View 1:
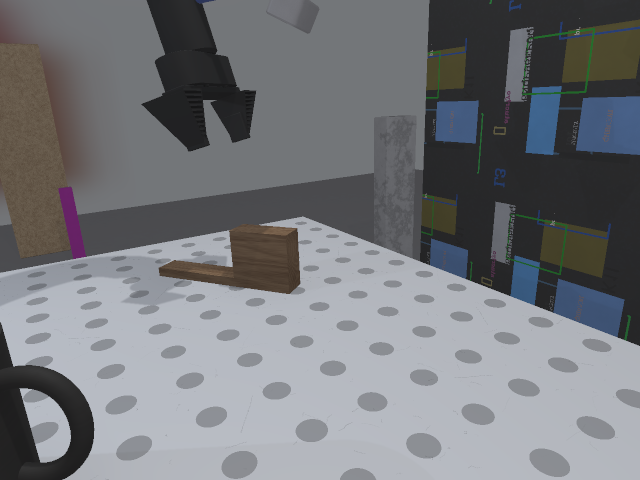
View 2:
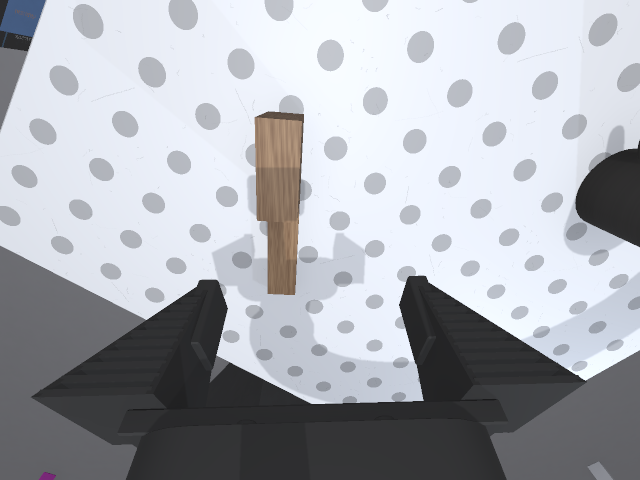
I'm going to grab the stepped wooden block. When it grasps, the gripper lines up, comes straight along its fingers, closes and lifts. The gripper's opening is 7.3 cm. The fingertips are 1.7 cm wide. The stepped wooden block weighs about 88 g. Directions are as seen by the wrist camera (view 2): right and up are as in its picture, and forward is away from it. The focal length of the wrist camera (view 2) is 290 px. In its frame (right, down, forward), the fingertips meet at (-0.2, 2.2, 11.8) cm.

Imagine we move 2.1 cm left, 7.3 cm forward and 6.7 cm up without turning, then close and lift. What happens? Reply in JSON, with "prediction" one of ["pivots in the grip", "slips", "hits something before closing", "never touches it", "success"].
{"prediction": "success"}

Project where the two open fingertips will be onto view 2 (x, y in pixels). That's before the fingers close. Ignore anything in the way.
(228, 171) and (339, 170)

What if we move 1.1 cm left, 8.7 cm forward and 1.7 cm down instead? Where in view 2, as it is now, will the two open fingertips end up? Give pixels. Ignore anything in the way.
(249, 295) and (352, 293)

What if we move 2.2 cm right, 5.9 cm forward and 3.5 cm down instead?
(291, 333) and (410, 331)

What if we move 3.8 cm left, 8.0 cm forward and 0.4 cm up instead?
(207, 265) and (314, 264)

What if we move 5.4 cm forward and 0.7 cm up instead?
(253, 265) and (377, 263)

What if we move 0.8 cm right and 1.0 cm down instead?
(244, 318) and (422, 315)

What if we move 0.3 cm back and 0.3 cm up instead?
(221, 287) and (404, 283)

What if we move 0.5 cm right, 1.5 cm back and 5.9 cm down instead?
(222, 469) and (427, 462)

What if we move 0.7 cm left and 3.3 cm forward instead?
(231, 282) and (370, 279)
